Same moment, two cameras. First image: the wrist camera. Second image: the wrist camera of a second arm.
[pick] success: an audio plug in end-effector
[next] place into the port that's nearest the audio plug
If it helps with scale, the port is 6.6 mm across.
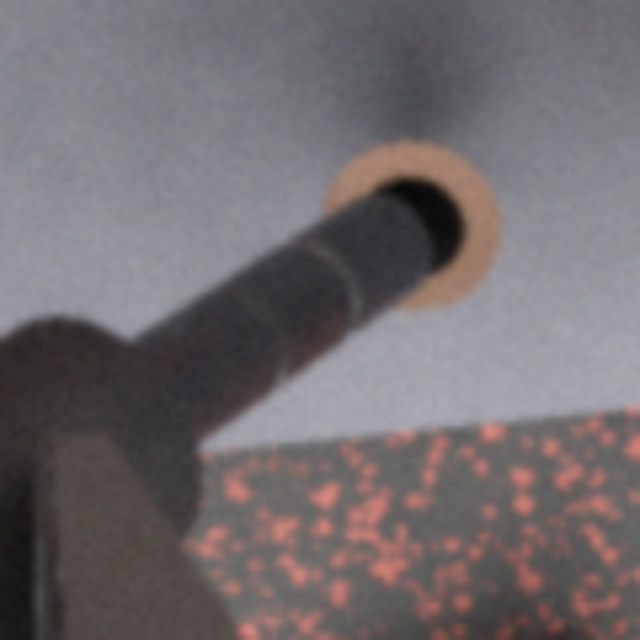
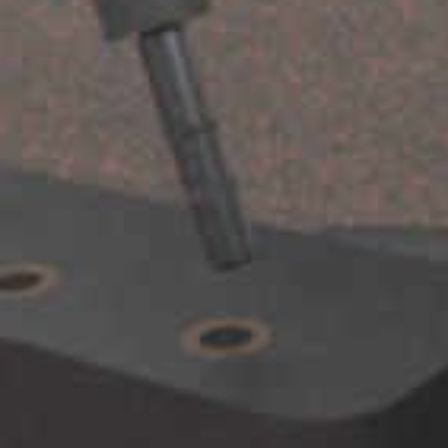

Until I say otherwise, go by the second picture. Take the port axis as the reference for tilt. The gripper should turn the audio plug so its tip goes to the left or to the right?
So the tip goes to the left.
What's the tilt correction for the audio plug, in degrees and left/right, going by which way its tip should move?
13° left
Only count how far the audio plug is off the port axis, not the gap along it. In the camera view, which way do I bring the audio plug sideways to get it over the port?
To the left
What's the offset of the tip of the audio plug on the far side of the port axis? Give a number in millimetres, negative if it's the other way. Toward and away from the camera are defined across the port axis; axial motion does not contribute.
+1.4
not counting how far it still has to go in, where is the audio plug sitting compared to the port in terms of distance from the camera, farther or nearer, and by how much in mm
farther, 1.4 mm
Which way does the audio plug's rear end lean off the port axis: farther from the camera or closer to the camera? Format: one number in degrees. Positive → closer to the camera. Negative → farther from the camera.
-15
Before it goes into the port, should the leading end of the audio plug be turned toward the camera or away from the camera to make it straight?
away
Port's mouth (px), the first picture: [410, 227]
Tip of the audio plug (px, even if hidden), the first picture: [389, 241]
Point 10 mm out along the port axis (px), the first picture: [386, 285]
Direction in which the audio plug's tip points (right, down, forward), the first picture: [0.61, -0.35, 0.71]
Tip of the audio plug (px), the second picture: [235, 265]
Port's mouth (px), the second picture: [226, 337]
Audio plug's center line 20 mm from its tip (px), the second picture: [184, 107]
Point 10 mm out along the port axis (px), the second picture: [220, 261]
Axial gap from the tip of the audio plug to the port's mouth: 8.7 mm
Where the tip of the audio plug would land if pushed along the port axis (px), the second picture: [239, 331]
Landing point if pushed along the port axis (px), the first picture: [410, 192]
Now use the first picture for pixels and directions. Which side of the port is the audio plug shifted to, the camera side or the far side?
The camera side, 2.0 mm.
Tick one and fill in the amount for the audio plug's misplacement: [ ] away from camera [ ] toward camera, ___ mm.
Toward camera, 2.0 mm
